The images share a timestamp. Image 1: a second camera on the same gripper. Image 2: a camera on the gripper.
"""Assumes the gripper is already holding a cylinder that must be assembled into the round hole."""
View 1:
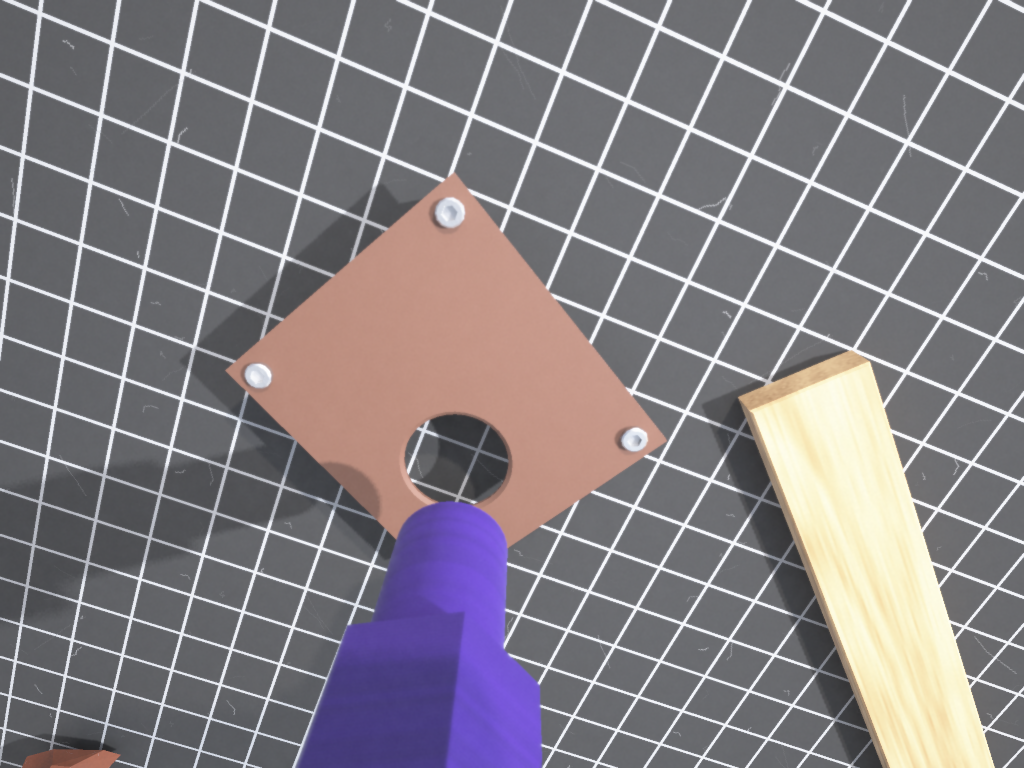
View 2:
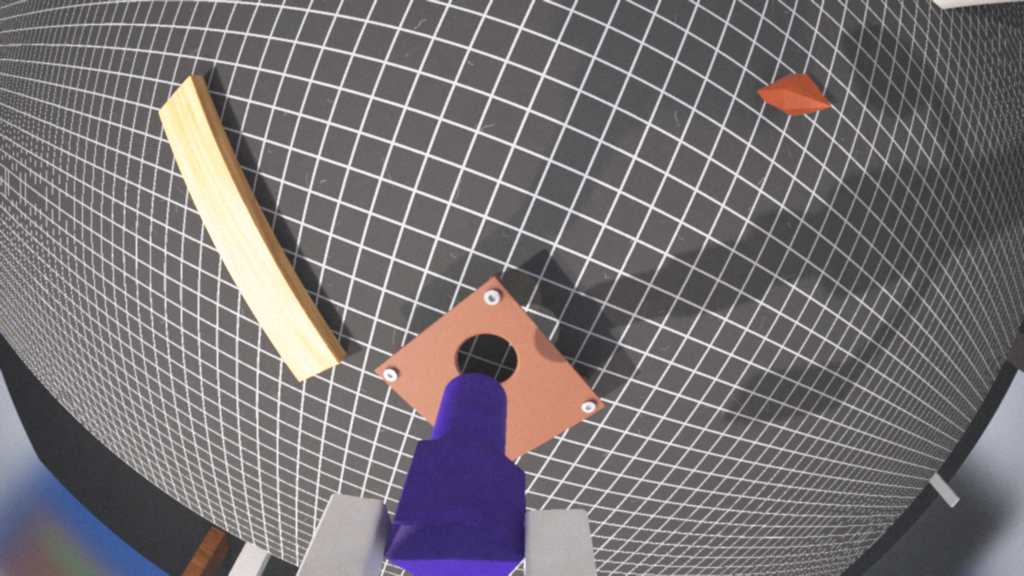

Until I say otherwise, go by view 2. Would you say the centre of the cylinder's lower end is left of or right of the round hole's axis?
Left
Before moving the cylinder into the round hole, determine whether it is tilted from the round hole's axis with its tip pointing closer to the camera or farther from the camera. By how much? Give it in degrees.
0°
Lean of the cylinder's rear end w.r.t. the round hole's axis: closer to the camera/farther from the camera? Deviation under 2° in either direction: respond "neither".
neither
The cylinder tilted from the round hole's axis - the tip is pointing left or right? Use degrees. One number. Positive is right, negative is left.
0
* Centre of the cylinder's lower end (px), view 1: (451, 549)
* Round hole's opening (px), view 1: (455, 463)
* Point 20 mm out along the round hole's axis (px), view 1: (446, 509)
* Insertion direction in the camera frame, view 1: [0.02, -0.36, 0.93]
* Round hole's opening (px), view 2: (487, 361)
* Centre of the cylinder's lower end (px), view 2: (475, 399)
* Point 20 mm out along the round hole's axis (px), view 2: (483, 390)
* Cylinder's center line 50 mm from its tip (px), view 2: (456, 522)
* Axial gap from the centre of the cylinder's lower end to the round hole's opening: 29.9 mm
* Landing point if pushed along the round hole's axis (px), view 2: (482, 355)
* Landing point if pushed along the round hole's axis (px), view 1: (464, 474)
